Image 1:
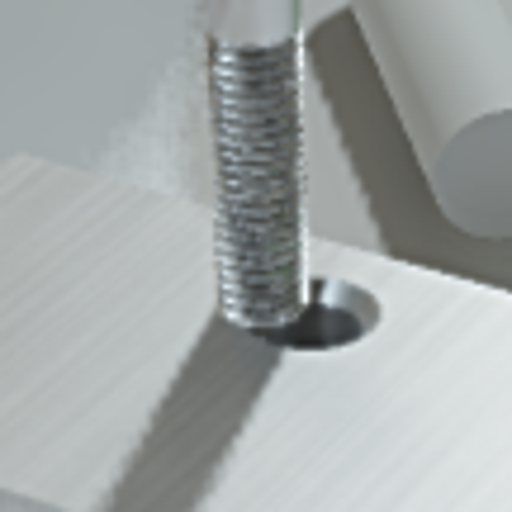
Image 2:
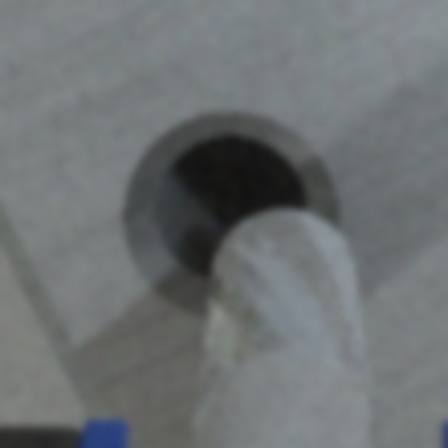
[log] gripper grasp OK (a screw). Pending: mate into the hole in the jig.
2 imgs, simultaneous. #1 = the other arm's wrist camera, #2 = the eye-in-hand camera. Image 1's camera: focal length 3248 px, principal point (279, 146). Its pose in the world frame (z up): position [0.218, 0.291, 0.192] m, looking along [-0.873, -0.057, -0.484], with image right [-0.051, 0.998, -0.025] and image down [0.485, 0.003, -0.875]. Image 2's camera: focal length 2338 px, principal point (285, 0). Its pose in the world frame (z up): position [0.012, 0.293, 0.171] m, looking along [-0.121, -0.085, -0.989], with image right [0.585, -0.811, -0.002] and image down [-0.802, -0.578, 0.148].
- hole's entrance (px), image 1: (312, 313)
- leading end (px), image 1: (262, 305)
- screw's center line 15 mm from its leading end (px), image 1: (257, 151)
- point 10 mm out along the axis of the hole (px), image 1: (310, 211)
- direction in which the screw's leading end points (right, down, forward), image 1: [0.02, 0.87, 0.49]
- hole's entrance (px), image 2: (231, 217)
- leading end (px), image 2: (284, 276)
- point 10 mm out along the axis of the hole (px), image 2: (226, 264)
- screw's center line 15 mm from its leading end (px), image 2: (284, 358)
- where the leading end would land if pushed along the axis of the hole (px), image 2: (284, 276)
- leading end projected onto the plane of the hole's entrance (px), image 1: (262, 306)
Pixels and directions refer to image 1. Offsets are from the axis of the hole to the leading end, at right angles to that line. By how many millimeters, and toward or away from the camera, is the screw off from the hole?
1 mm away from the camera.
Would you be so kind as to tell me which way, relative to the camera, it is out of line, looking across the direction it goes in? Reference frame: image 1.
Away from the camera
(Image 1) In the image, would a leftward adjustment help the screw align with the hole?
No
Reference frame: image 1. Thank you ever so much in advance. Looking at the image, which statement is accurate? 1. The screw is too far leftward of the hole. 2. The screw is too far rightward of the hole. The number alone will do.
1
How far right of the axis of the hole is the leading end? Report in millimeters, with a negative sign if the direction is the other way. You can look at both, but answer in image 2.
3
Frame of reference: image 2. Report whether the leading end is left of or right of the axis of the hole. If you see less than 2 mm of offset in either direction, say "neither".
right
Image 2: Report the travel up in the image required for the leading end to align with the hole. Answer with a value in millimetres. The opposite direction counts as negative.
3
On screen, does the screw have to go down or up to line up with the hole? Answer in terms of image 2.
Up
